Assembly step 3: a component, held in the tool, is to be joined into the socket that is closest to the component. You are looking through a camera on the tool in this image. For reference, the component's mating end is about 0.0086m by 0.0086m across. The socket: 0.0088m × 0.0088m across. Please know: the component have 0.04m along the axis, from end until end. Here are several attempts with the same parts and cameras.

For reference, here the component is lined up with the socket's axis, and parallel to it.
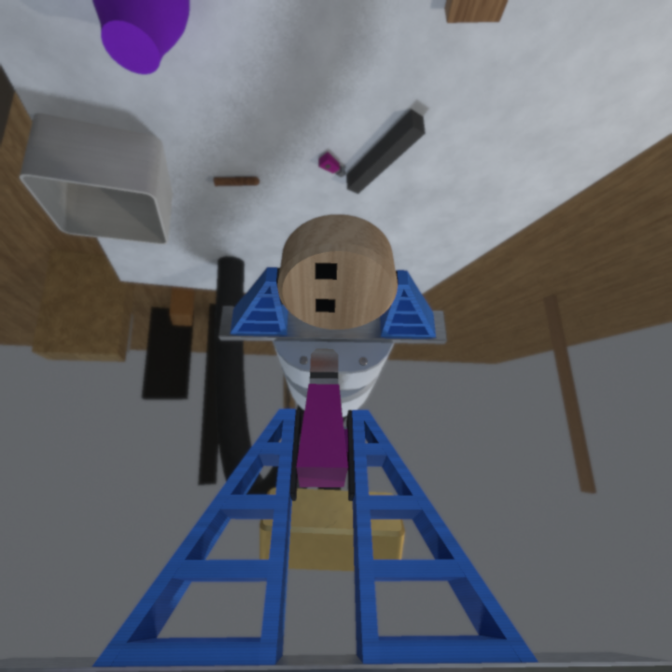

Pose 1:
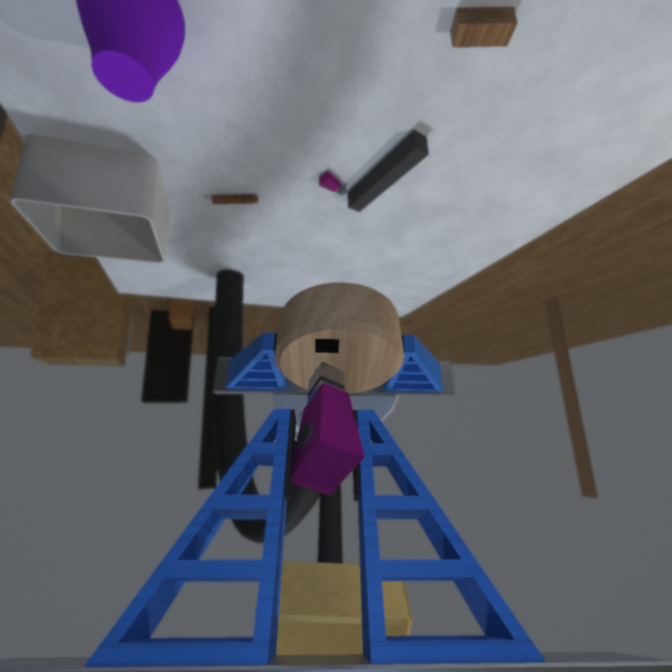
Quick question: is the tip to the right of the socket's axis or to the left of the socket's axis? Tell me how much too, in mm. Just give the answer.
0 mm

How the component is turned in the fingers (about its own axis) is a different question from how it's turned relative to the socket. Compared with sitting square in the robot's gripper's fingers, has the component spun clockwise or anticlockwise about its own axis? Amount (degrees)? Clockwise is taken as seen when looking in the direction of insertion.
Clockwise, 28°

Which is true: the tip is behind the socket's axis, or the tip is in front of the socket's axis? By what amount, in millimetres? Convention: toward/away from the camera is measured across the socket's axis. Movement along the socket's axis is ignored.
In front, 2 mm
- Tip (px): [326, 370]
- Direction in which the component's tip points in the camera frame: [-0.02, -0.54, 0.84]
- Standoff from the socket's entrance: 12 mm

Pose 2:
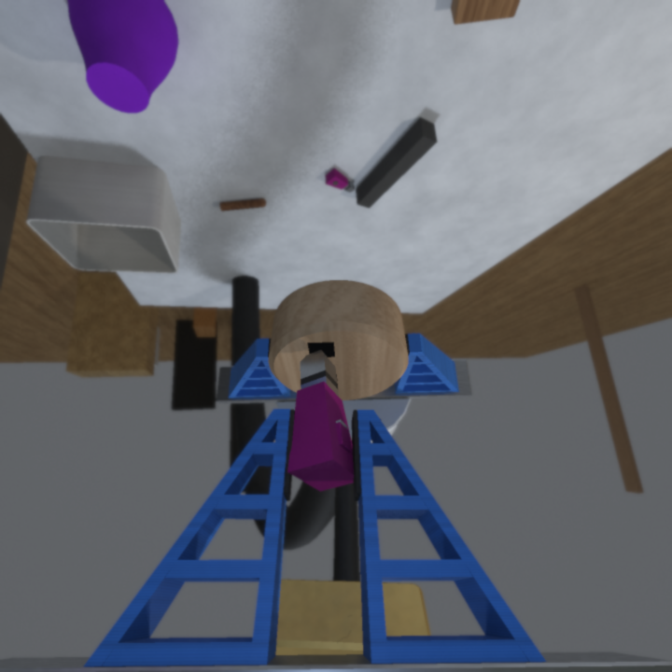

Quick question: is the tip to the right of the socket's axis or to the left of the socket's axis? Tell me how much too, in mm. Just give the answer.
Left, 1 mm

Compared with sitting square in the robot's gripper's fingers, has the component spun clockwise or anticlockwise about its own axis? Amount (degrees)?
Anticlockwise, 28°

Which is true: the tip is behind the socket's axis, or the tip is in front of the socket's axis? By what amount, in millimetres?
0 mm
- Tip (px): [317, 356]
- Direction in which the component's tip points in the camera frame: [-0.09, -0.74, 0.66]
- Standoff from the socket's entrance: 3 mm

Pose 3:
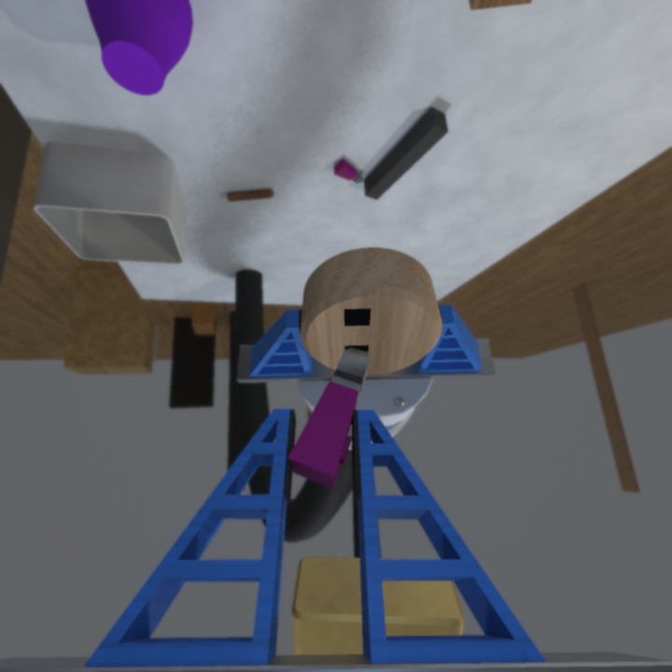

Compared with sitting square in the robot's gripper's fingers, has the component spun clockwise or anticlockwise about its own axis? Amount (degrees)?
Anticlockwise, 1°

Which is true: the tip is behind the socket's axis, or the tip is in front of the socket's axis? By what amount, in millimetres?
Behind, 4 mm
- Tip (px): [358, 354]
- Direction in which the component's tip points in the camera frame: [0.35, -0.78, 0.51]
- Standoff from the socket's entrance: 12 mm
